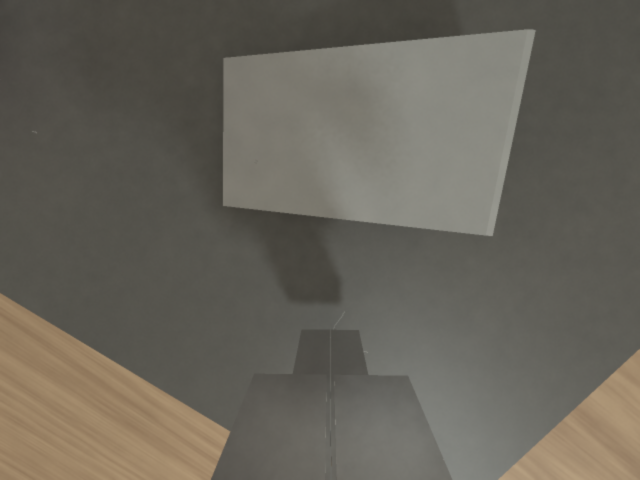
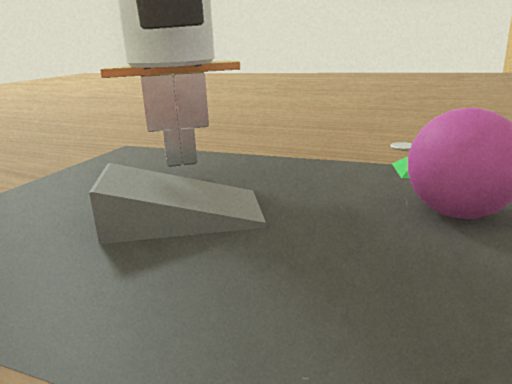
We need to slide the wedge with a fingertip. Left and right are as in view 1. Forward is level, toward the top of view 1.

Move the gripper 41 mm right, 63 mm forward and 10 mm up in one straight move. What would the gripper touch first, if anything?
The wedge
